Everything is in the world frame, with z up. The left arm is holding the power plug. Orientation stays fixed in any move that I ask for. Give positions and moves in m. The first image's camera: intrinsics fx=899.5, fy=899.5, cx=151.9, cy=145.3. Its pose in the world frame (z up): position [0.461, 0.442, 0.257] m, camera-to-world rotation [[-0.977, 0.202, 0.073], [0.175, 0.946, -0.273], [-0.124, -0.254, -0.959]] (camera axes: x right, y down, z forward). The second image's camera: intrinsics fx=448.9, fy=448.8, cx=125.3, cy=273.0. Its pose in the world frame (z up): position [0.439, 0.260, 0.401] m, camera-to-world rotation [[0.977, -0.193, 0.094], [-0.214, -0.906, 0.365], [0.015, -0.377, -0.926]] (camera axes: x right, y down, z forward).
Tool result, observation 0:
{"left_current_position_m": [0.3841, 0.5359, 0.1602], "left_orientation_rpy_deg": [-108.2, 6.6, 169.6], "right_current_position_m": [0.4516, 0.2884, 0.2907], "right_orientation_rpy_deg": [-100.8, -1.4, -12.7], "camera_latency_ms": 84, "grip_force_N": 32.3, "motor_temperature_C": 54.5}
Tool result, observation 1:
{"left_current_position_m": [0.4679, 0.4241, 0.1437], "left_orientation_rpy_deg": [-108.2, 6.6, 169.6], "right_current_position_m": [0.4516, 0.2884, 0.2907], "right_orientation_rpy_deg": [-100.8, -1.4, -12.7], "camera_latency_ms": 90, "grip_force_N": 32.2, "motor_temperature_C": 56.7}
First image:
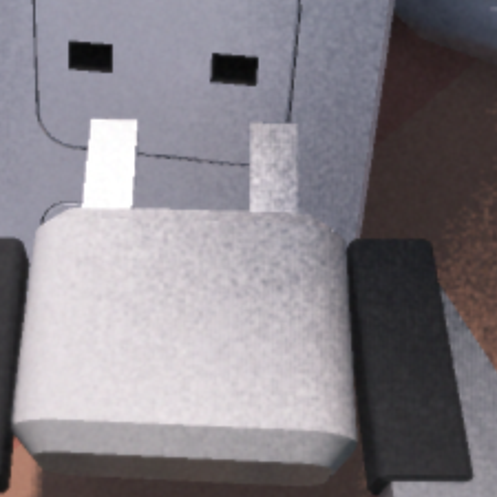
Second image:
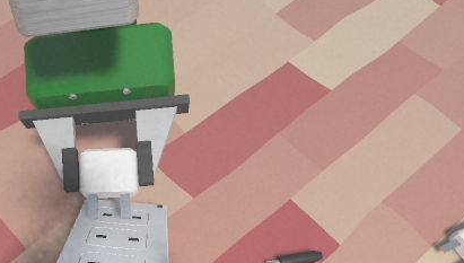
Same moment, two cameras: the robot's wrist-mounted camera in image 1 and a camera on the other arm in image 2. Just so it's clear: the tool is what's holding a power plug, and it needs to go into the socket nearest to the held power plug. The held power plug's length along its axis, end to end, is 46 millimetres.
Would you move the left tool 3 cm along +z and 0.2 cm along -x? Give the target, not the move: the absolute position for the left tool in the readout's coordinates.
[0.4659, 0.4241, 0.1737]

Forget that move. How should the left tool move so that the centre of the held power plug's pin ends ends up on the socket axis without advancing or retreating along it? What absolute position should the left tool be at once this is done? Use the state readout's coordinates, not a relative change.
[0.4732, 0.4186, 0.1467]

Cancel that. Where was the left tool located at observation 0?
[0.3841, 0.5359, 0.1602]
